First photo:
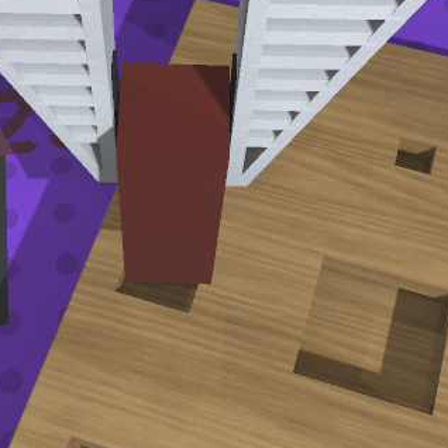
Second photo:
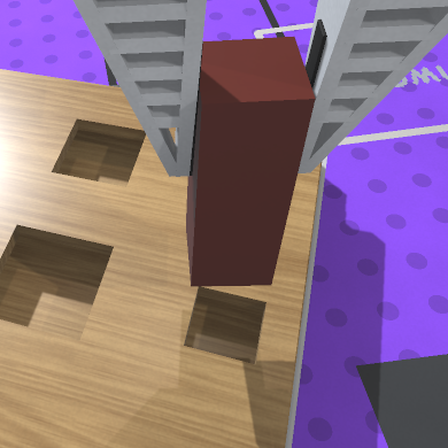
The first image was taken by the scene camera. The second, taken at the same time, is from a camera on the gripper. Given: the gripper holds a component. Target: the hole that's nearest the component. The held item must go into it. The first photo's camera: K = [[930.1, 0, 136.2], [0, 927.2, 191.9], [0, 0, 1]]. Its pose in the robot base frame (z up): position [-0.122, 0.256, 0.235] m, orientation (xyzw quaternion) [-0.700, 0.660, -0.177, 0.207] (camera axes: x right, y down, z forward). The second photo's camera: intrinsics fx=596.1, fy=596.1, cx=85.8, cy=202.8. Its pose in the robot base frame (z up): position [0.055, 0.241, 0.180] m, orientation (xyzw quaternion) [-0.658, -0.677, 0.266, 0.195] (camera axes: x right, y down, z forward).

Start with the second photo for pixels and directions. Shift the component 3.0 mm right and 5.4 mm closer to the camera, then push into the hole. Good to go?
No. Swing the component's top 4° closer to the camera, pivoting on its bottom. Twist it 16° clockwise, as seen from its top. Then make that move, and push it straight in.
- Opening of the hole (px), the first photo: (163, 269)
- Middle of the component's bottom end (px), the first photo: (169, 243)
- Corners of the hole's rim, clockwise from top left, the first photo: (139, 227), (211, 247), (188, 313), (114, 291)
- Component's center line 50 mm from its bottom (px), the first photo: (173, 121)
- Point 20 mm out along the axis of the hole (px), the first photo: (163, 229)
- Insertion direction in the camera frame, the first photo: [0.03, 0.52, 0.85]
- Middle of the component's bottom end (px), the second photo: (226, 254)
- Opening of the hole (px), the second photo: (225, 323)
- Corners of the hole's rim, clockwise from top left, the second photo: (198, 286), (266, 302), (255, 364), (183, 345)
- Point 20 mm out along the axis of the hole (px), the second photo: (233, 285)
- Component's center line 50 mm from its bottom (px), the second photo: (248, 85)
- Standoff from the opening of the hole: 24.4 mm
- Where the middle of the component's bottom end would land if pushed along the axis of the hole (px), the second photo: (217, 303)
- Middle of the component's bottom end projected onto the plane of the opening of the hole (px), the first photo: (168, 291)
